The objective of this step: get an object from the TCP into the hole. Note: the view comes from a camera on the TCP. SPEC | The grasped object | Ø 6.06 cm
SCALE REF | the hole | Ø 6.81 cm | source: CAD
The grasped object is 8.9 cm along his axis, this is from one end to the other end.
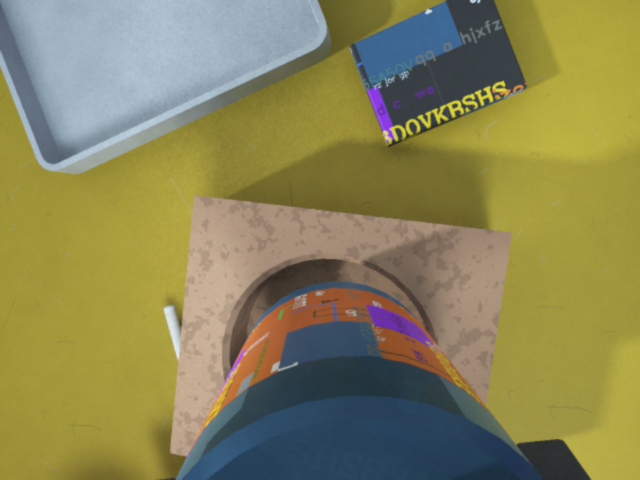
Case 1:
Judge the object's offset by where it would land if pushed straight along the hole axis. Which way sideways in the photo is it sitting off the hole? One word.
right

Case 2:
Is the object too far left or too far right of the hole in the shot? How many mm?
Right, 4.5 mm

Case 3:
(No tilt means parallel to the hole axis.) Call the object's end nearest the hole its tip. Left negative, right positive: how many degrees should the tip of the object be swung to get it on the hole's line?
8.8°
